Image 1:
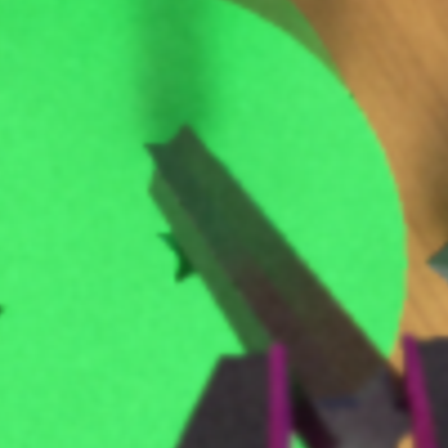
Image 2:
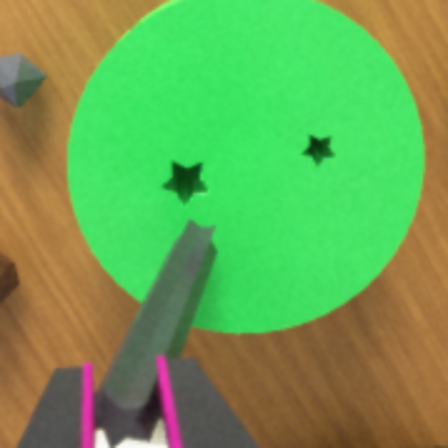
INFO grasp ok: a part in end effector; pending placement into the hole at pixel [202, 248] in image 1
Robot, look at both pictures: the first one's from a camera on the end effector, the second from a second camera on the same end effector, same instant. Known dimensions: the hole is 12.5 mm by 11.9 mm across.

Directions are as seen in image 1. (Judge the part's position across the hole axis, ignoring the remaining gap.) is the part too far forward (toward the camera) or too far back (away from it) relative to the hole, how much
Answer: too far forward, 14 mm

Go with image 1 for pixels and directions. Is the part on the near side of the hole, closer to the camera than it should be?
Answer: Yes

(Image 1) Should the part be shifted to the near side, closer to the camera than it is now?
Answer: No

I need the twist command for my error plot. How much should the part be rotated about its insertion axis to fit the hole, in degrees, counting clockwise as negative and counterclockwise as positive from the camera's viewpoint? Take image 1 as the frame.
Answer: 11°

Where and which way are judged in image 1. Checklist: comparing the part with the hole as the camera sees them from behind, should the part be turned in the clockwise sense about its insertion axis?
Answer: No

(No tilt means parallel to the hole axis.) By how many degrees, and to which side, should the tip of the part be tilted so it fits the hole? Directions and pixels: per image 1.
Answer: 9° to the right

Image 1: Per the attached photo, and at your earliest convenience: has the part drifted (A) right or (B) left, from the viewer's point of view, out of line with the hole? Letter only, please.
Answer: B

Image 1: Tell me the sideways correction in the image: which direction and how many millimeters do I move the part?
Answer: Right, 2 mm
